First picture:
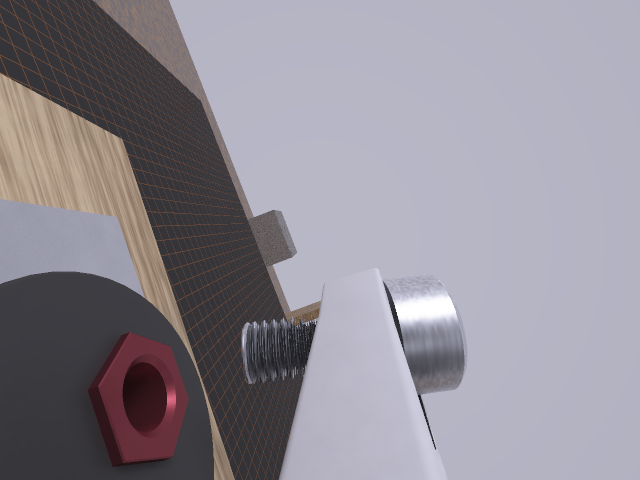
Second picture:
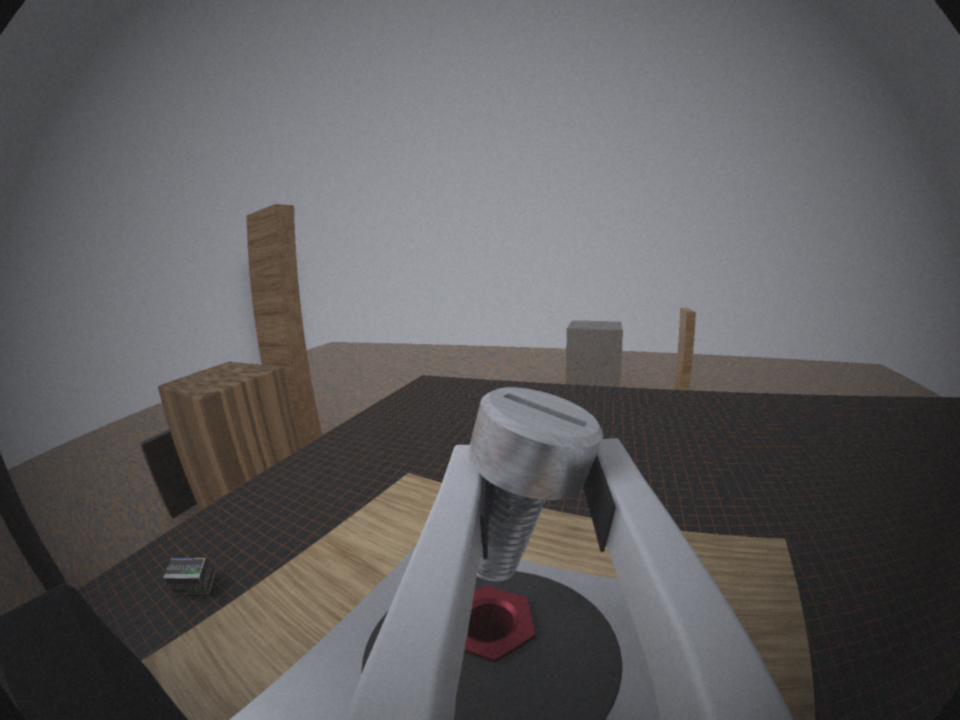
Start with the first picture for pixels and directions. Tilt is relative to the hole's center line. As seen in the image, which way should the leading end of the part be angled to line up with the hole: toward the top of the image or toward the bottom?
bottom
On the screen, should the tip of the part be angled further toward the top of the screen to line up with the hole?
No
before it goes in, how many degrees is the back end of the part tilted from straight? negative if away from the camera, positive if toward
-9.8°
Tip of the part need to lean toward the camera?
No
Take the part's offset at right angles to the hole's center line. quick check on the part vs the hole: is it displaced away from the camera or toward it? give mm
away from the camera, 5 mm
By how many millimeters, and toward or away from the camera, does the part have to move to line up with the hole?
5 mm toward the camera.
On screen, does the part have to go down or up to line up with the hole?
Down
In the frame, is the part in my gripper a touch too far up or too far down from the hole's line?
up
